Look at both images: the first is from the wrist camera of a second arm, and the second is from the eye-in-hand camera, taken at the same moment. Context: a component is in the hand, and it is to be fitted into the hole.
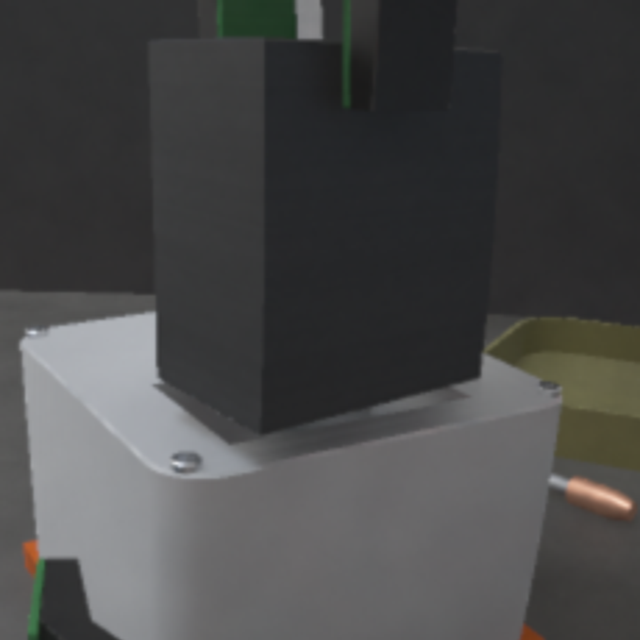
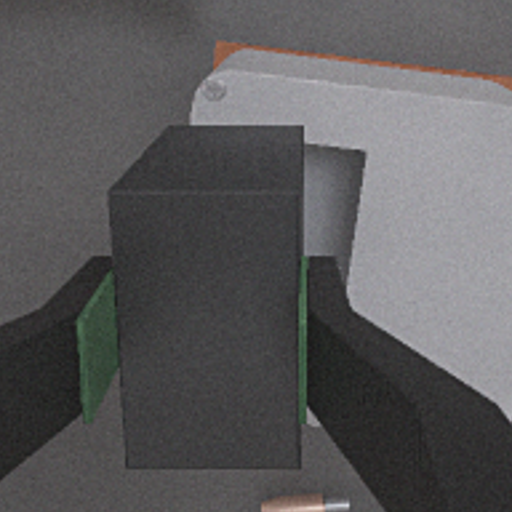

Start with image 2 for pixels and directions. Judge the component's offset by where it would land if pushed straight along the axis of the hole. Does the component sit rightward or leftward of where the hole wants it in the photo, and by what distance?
Leftward, 12.9 mm

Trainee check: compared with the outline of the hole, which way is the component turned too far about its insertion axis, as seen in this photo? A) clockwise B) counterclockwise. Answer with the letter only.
B

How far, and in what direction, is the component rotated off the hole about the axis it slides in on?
7 degrees counterclockwise

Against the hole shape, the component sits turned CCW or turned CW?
CCW

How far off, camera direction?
5.2 mm too close to the camera.

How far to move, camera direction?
5.2 mm away from the camera.
